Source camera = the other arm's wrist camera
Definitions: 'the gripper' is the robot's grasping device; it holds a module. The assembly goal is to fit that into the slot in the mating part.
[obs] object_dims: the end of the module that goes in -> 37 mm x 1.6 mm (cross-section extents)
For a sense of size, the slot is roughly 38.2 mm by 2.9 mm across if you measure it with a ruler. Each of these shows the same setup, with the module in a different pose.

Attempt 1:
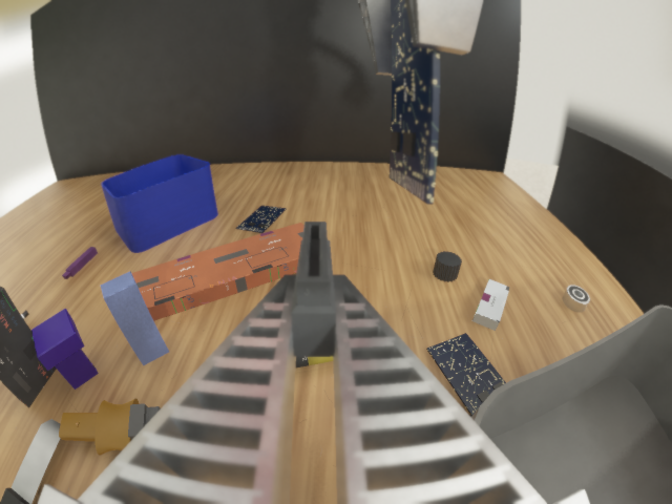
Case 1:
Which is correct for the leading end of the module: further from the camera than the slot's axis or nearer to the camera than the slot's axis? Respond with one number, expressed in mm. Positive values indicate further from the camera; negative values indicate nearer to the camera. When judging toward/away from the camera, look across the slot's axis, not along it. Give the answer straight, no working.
4

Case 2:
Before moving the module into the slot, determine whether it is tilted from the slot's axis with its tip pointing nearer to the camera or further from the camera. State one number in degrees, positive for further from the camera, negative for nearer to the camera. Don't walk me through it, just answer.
-1

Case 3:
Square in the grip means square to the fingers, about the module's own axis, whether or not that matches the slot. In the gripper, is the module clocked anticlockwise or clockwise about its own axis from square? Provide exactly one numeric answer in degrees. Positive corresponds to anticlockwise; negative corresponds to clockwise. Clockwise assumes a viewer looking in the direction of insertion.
0

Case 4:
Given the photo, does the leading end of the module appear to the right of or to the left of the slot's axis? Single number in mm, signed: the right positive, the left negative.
26

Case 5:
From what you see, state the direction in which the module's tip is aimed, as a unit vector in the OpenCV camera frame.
[0.00, 0.93, 0.36]

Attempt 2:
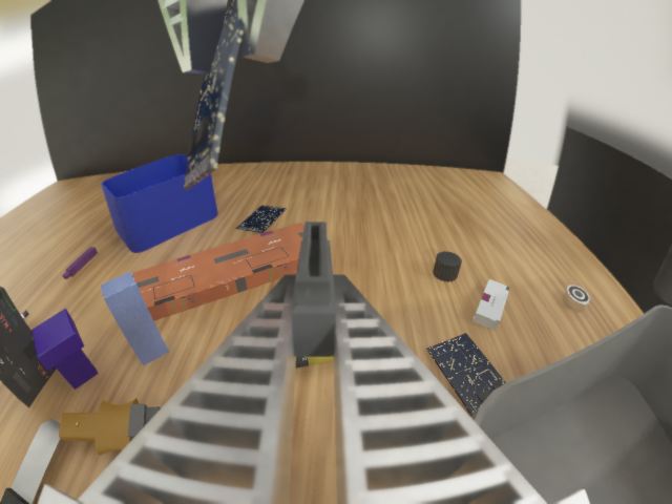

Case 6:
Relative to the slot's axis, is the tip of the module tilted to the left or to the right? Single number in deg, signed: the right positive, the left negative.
-9

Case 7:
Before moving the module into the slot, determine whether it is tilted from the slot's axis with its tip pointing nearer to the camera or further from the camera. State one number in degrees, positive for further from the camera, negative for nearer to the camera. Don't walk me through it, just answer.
-21

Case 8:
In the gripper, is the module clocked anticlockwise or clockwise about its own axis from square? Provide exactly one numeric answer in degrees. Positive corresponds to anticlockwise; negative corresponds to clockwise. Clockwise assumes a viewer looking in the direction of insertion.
-33

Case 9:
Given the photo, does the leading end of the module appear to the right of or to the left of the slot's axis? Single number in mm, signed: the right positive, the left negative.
-32

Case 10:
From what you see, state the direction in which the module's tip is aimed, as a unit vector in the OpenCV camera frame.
[-0.08, 1.00, 0.00]

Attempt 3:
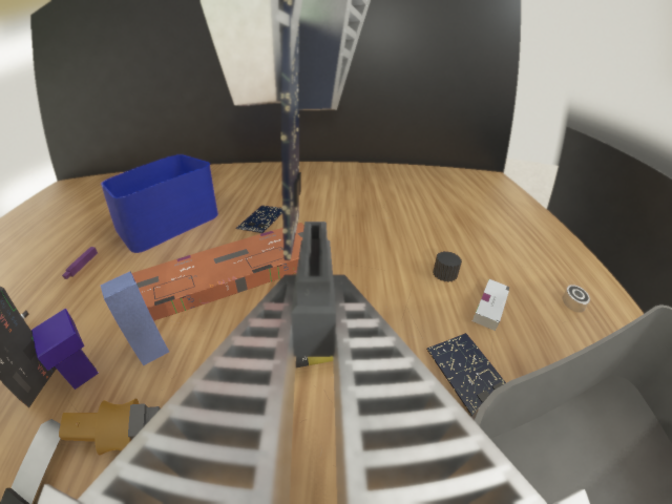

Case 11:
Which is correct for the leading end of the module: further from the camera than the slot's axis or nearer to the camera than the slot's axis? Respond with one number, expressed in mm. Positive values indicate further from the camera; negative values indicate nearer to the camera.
0

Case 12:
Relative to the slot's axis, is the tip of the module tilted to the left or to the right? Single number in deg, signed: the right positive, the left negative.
-1

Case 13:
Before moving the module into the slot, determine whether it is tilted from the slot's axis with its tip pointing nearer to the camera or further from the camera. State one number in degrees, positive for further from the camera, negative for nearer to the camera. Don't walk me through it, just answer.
-1

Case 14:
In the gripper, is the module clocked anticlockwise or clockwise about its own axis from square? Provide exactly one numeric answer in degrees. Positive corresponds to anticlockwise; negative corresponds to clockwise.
27

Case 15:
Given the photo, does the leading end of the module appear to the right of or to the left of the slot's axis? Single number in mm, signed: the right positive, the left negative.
-6

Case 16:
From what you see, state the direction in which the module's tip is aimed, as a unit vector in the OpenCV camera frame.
[-0.01, 0.93, 0.36]
